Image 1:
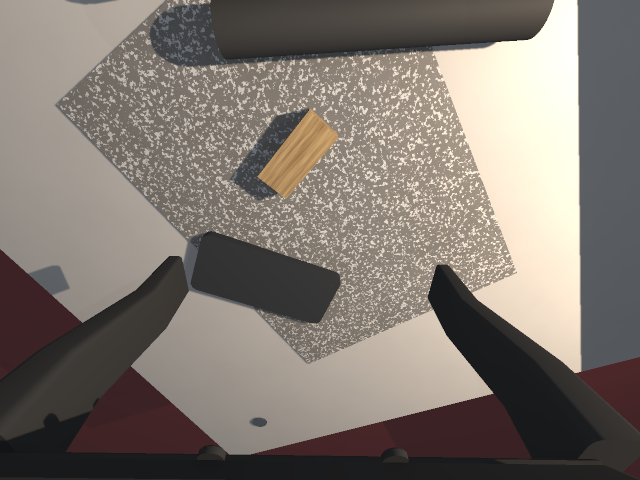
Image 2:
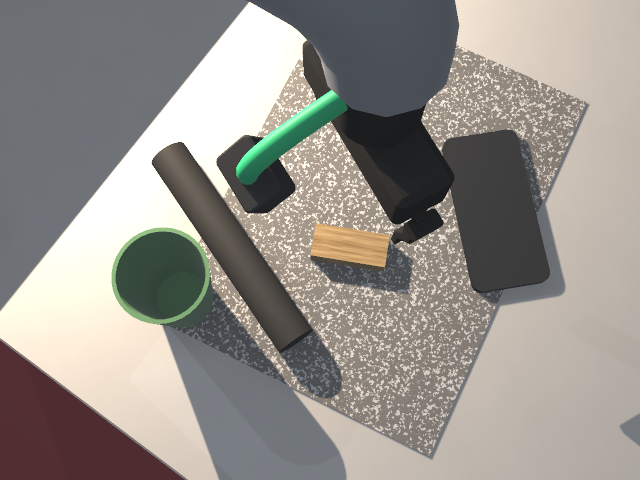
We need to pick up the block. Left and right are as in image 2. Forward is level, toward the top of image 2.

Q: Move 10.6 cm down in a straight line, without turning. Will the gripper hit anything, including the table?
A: No
